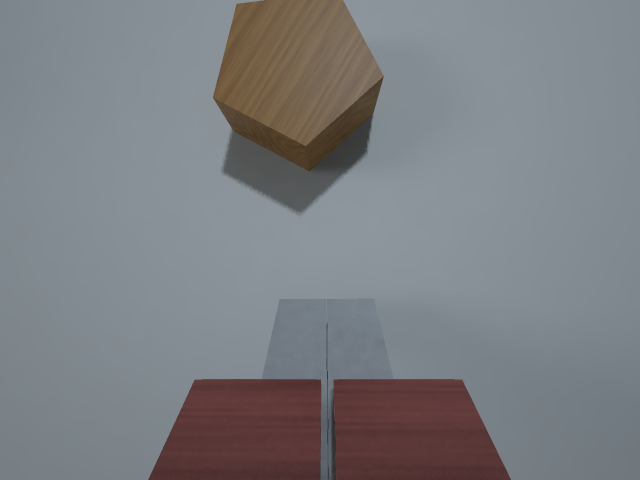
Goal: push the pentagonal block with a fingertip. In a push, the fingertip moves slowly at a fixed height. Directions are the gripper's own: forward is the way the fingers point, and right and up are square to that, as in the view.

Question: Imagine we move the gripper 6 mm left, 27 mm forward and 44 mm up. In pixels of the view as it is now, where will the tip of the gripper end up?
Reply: (304, 137)

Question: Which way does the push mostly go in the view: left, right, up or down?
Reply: up

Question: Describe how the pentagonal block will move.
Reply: It slides along with almost no turn.
